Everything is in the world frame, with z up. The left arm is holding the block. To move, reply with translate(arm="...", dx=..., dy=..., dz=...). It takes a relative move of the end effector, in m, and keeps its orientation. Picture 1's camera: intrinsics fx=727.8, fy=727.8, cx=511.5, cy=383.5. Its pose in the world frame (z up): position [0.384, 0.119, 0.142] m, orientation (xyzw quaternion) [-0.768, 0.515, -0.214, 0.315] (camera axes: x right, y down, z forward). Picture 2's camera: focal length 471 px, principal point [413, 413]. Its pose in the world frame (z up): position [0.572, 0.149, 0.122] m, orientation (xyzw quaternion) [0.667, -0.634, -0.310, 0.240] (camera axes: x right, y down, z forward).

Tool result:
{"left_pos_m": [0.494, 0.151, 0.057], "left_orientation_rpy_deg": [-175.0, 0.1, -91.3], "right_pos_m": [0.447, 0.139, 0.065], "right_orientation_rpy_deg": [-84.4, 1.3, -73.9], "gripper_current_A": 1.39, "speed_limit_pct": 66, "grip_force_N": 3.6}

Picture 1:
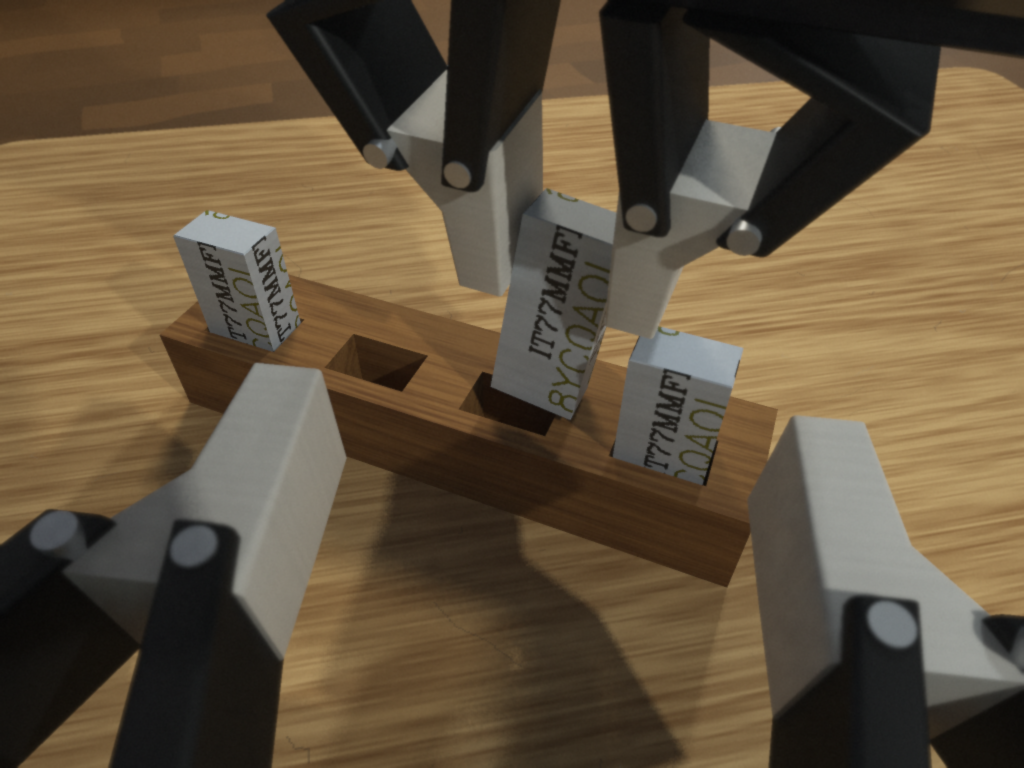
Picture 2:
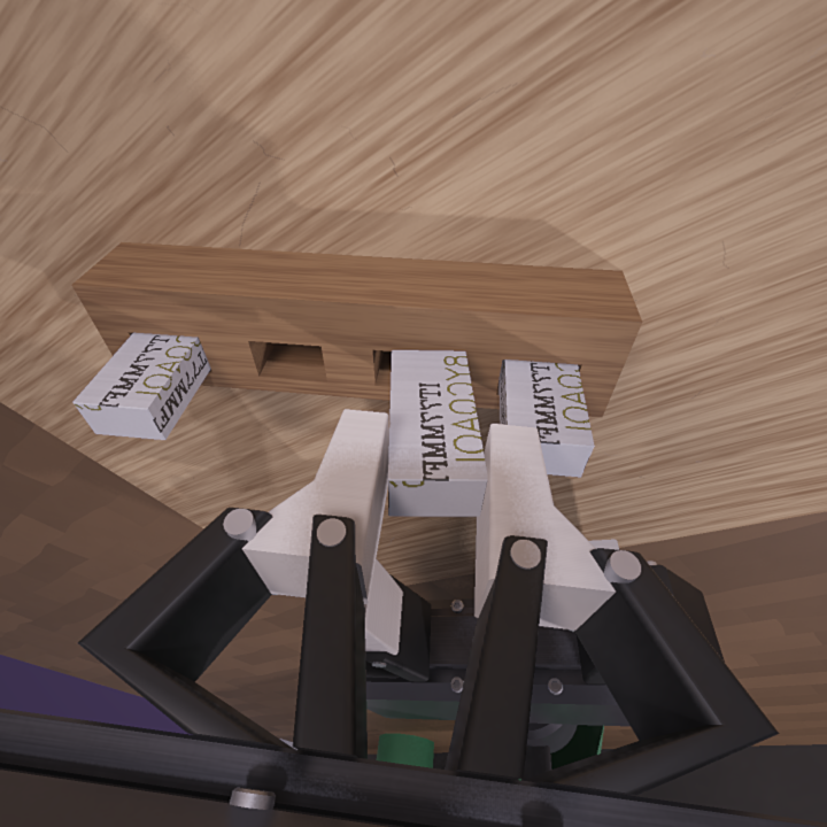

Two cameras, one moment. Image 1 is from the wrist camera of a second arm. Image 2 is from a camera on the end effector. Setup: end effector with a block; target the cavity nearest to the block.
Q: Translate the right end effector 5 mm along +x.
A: translate(arm="right", dx=0.005, dy=0.000, dz=0.000)
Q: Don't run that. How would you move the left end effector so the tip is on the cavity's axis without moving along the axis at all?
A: translate(arm="left", dx=-0.004, dy=0.005, dz=0.000)
